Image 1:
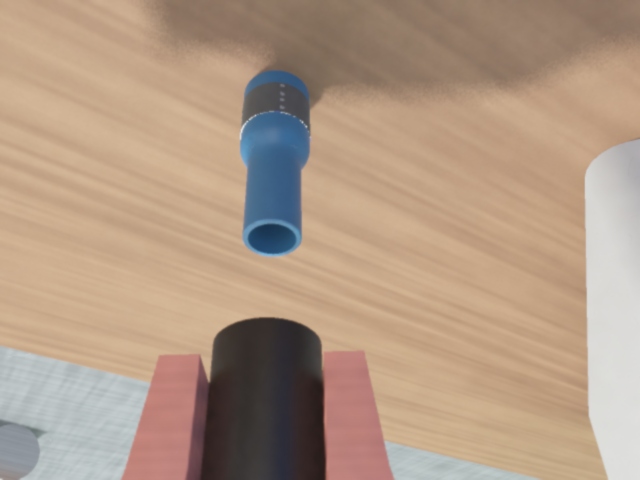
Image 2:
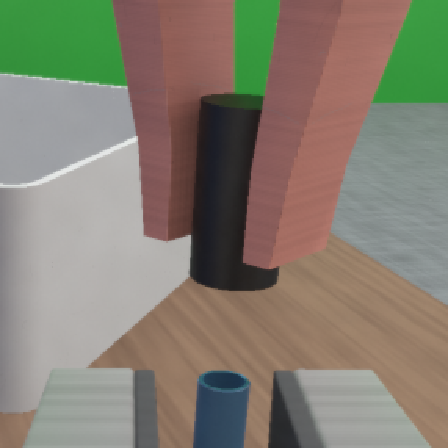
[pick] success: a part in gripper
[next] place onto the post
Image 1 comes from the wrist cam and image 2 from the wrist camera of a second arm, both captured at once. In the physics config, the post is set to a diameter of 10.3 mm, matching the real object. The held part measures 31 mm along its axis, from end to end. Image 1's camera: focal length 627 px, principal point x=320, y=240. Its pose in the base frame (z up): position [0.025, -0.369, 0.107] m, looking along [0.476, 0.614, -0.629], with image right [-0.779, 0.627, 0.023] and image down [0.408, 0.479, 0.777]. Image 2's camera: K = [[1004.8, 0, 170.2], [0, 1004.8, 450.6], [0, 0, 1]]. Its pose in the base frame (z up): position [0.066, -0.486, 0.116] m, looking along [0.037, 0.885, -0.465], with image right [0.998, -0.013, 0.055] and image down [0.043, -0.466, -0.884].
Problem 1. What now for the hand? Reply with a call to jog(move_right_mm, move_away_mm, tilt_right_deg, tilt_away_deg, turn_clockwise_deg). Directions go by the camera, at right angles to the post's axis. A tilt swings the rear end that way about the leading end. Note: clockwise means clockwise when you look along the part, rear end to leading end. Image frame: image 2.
jog(0.0, 0.2, 0, 0, 0)
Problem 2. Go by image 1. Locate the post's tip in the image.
x=272, y=239
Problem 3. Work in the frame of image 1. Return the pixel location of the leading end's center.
x=267, y=344
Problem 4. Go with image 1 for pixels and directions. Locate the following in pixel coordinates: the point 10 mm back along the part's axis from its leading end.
x=265, y=407
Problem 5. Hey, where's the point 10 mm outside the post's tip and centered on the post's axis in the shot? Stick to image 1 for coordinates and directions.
x=270, y=287
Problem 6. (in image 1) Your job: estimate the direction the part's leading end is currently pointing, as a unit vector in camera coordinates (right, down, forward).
[-0.03, -0.78, 0.63]
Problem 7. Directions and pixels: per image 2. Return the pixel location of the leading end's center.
x=233, y=277
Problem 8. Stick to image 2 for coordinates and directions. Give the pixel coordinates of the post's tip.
x=224, y=380
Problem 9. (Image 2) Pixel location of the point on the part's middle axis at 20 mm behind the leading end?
x=242, y=167
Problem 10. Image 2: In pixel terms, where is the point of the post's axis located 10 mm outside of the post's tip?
x=228, y=331
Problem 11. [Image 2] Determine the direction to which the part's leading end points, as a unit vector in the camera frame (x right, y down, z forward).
[-0.05, 0.88, 0.46]
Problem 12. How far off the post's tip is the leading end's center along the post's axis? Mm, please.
20.7 mm
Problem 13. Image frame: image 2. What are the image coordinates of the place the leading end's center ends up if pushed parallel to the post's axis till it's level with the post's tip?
x=224, y=380
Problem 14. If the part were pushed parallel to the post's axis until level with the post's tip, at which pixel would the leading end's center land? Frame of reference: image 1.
x=271, y=238
